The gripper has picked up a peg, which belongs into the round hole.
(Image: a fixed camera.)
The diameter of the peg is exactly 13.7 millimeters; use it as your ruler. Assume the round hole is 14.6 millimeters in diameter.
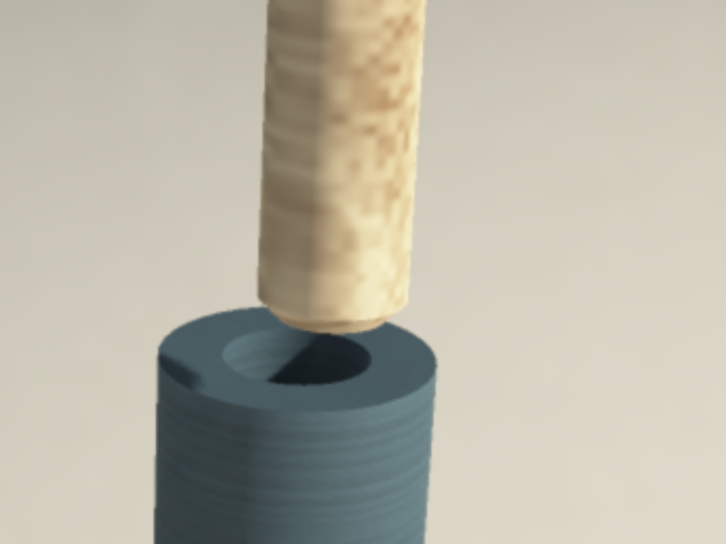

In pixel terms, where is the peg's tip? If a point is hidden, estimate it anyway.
(331, 314)
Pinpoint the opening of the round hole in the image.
(296, 356)
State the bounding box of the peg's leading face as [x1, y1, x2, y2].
[276, 296, 386, 333]
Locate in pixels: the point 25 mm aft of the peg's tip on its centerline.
(344, 44)
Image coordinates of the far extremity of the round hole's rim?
(298, 329)
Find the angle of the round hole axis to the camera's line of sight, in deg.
68 deg
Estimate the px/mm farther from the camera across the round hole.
3.9
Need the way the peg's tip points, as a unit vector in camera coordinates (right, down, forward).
[-0.02, 0.92, 0.40]
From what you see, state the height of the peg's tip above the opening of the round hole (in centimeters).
1.0 cm
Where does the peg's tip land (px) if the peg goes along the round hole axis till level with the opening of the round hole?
(326, 412)
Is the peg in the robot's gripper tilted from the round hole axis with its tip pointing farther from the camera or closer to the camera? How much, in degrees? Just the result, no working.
Closer, 2 deg
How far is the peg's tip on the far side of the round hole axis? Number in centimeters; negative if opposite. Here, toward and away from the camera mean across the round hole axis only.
-1.3
